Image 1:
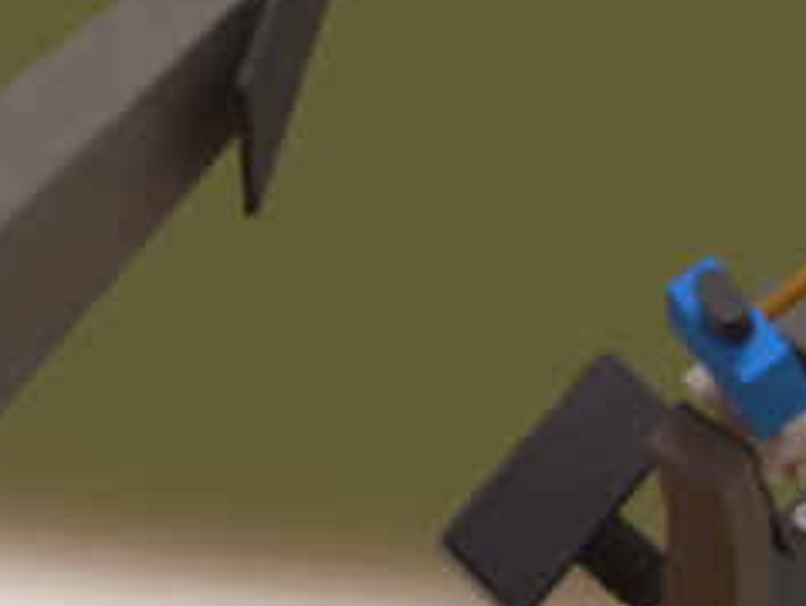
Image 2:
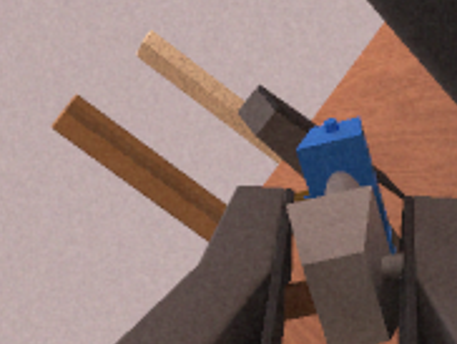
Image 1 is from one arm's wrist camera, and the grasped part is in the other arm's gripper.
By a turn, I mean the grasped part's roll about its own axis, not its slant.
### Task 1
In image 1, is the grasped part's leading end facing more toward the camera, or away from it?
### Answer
toward
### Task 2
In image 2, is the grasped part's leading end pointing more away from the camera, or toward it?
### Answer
away
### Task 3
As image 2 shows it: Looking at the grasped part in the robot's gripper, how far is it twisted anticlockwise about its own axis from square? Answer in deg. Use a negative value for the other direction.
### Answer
18
